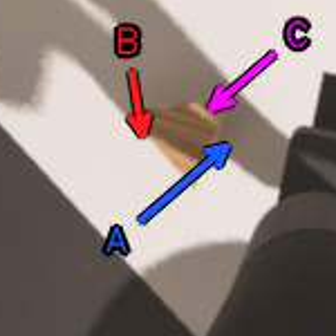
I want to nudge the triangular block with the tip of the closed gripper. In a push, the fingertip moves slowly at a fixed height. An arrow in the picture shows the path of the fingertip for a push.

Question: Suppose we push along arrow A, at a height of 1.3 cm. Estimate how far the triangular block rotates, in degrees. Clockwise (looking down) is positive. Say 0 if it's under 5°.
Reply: -70
